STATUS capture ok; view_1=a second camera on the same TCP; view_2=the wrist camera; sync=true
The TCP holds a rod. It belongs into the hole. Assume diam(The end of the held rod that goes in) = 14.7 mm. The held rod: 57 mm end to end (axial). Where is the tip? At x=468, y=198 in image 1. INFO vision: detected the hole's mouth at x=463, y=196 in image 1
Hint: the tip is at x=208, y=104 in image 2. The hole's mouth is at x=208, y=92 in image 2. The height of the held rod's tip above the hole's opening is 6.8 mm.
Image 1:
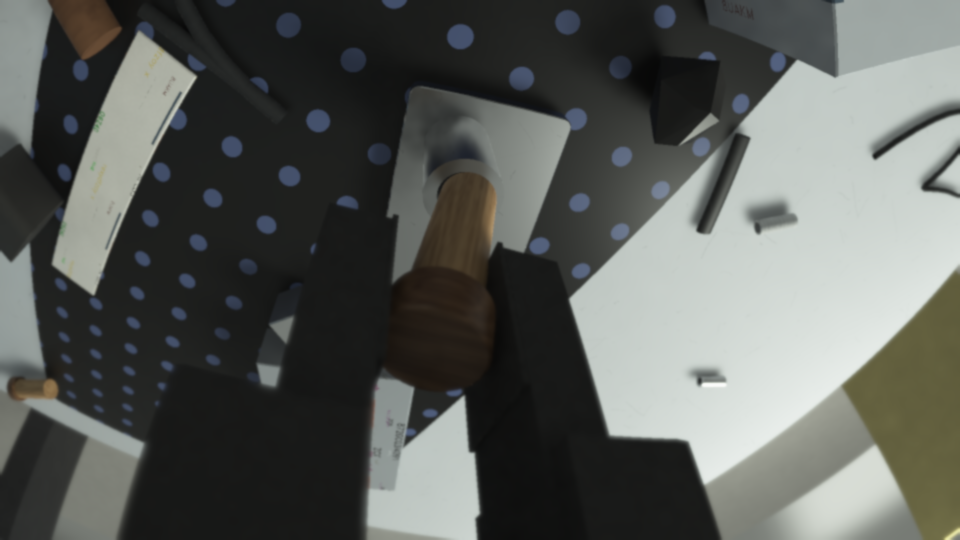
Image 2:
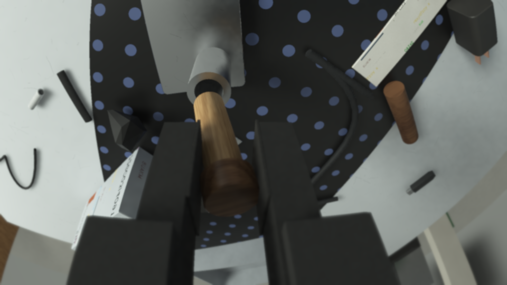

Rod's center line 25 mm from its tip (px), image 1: x=455, y=248
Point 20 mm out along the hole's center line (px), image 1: x=469, y=236
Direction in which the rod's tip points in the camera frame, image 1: [0.10, -0.57, 0.81]
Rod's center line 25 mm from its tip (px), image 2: x=216, y=137
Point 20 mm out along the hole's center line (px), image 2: x=205, y=115
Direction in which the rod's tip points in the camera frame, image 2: [-0.26, -0.67, 0.69]
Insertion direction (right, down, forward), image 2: [-0.07, -0.68, 0.73]
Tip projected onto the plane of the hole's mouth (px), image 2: x=209, y=97
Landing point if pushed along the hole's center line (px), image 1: x=466, y=185
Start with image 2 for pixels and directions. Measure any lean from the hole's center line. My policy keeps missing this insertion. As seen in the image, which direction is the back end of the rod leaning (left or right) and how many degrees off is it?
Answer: Right, 11 degrees
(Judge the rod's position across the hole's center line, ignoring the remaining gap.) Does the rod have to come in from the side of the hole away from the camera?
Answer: Yes
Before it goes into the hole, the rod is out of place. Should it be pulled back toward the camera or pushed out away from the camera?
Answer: Pulled back
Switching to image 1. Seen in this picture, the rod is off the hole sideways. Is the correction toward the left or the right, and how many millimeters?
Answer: Toward the left, 1.2 mm
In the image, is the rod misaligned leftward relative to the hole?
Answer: No
